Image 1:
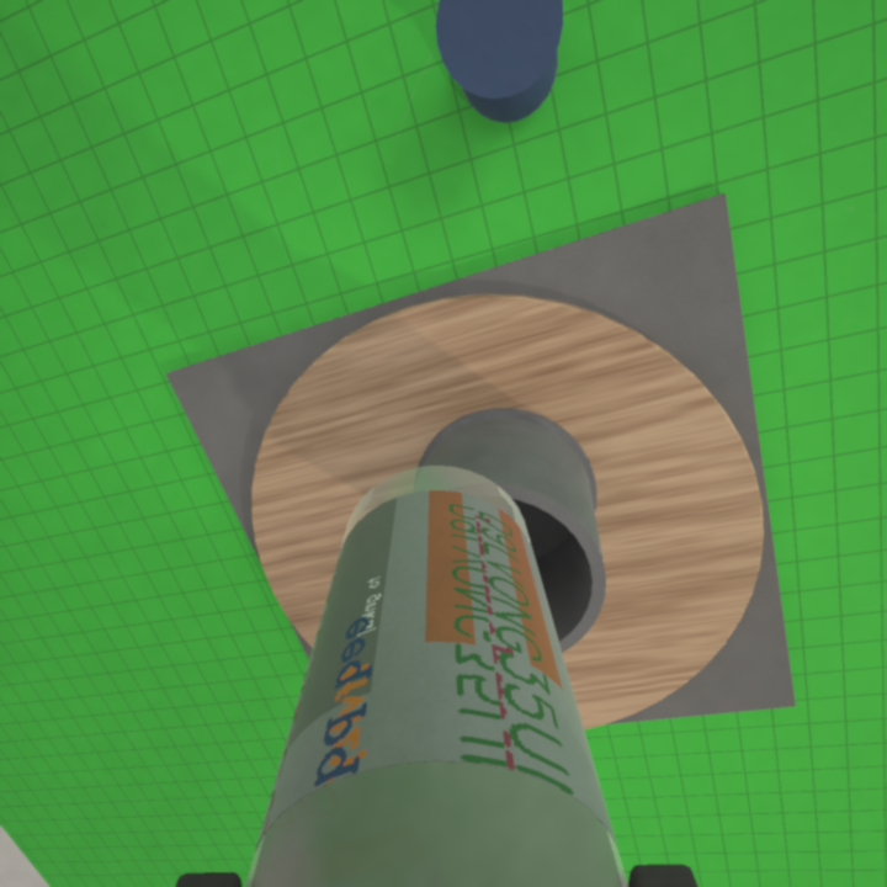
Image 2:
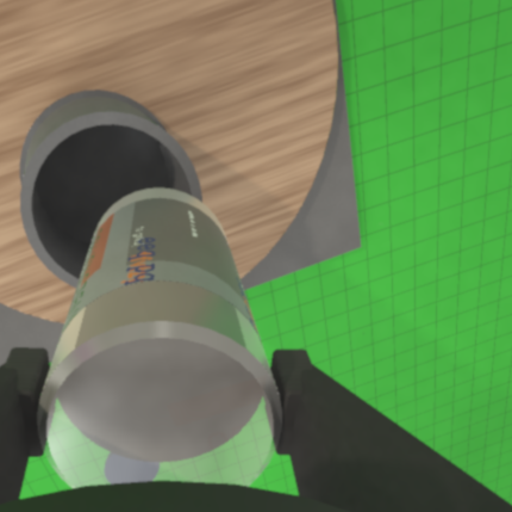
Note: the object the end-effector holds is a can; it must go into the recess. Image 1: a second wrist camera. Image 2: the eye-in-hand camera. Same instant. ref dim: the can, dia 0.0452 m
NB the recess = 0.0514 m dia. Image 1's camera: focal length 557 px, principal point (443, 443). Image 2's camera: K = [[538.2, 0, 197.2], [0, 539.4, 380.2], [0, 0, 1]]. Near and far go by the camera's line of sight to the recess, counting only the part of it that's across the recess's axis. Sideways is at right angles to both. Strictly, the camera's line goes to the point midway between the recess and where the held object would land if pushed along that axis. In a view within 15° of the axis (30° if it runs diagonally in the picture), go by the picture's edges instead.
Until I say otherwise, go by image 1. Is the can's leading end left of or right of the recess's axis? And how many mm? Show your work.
Leading end at (436, 543), recess at (492, 582)
Gap along the axis ≈ 5.0 mm
Pushed straight in, it lands at (439, 533)
Its miss has a component of 61.3 px left
Scale that way ≈ 3.84 px/mm
Offset = 61.3 / 3.84 = 16.0 mm
Answer: Left, 16.0 mm
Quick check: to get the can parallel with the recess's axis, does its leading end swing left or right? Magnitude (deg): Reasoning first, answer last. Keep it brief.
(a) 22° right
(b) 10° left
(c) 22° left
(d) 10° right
Leading end at (436, 543)
50 mm back along its center line: (436, 708)
If it were straight, that would be at (386, 706)
The difference has a component of 49.9 px right
At about 5.96 px/mm, that's 49.9 / 5.96 = 8.4 mm
Its back end leans asin(8.4 / 50) = 10° that way, so its leading end points left
Answer: d
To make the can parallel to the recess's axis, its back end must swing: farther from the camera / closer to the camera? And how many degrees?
Farther, 2°
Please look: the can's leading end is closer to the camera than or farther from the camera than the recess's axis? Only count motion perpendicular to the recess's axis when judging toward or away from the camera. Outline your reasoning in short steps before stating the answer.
Image 1: leading end at (436, 543), recess at (492, 582)
Image 2: leading end at (160, 256), recess at (115, 212)
Let g be the gap along the axis, d the offset away from image 1's camera, and s the offset to the right in image 1
s ≈ -16.0 mm
In image 1 it looks -7.1 mm out along the axis: 0.6 g + 0.8 d + 0.07 s = -7.1
In image 2 it looks 18.1 mm out along the axis: 0.27 g - 0.85 d - 0.45 s = 18.1
Solving: g = 5.0 mm, d = -11.2 mm
Answer: Closer
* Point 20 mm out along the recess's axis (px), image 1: (485, 634)
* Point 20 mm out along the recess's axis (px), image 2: (122, 230)
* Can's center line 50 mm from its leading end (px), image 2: (161, 323)
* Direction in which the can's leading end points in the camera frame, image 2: [-0.06, -0.54, 0.84]
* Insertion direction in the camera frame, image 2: [-0.23, -0.52, 0.82]
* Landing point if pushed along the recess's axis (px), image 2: (158, 251)
